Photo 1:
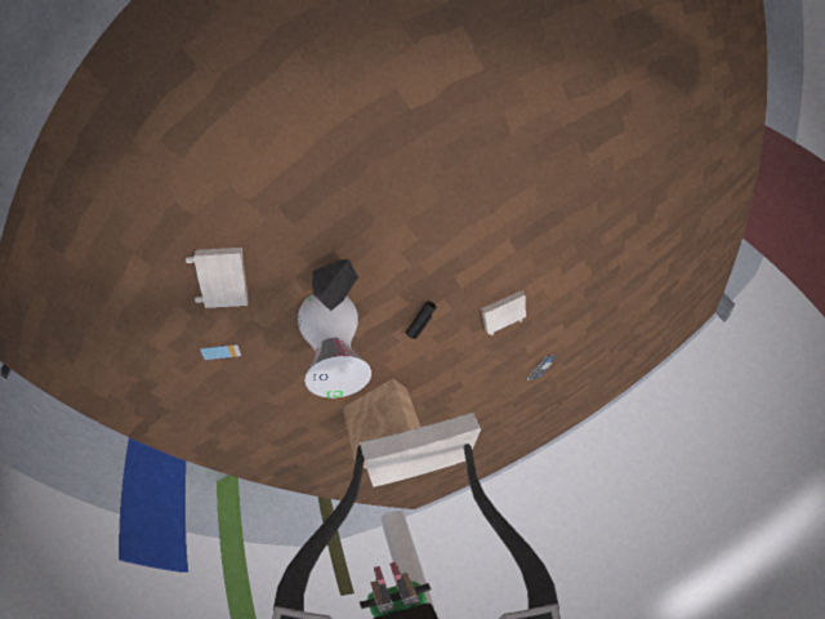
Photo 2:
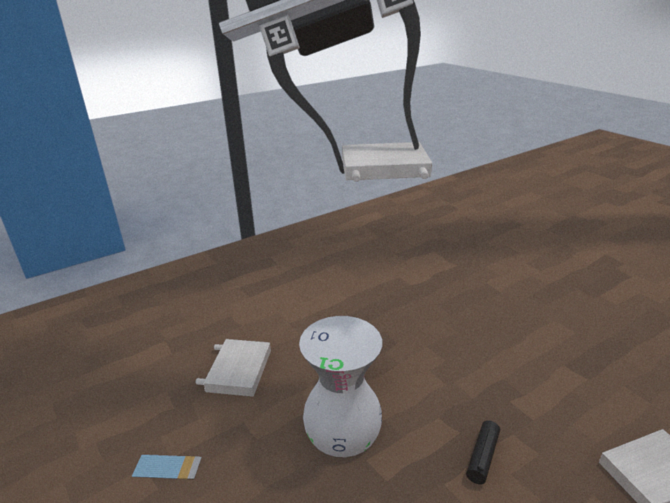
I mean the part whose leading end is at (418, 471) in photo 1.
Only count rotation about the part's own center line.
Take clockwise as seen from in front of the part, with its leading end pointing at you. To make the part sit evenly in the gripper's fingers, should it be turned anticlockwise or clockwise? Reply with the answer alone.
Anticlockwise
